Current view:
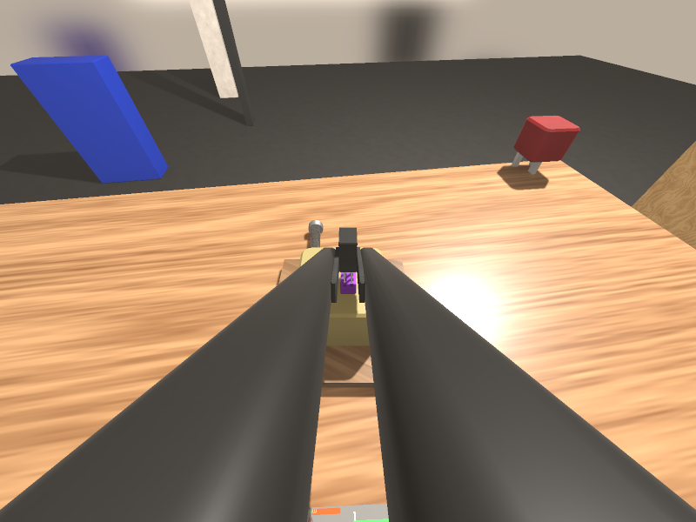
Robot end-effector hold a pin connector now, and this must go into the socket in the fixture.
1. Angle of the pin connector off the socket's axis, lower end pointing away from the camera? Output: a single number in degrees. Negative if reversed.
-3
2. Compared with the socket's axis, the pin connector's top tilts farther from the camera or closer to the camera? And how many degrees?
farther, 3°
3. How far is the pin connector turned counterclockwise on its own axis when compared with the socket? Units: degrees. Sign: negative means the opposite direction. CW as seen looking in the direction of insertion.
0
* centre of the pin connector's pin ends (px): [348, 276]
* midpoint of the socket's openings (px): [348, 279]
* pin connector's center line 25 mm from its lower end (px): [347, 239]
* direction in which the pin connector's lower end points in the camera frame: [0.00, 0.71, 0.70]
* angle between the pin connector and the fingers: 66°
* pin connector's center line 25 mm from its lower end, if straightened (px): [348, 241]
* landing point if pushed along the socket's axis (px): [348, 278]
